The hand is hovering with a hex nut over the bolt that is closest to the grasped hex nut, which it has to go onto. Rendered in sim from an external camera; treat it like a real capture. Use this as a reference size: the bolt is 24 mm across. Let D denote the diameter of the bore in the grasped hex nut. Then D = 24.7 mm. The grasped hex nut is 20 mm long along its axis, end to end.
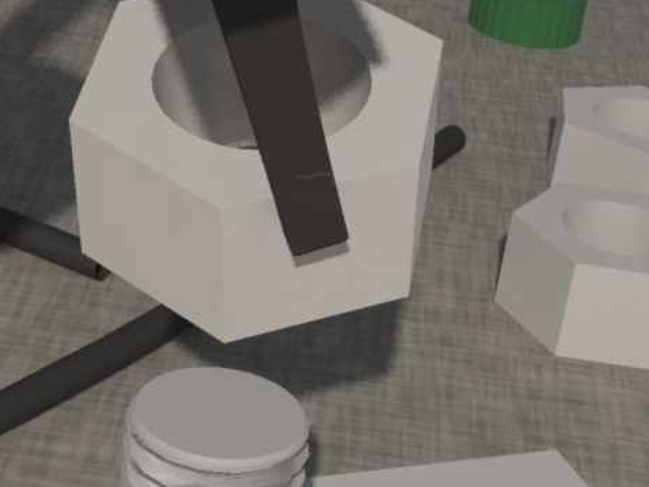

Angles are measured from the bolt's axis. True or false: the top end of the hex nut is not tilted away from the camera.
True
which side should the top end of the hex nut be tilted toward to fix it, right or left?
right
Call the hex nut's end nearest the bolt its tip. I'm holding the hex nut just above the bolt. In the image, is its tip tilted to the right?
Yes
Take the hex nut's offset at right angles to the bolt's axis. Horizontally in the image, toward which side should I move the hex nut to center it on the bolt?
The left.
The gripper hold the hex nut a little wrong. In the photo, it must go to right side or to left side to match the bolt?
Left side
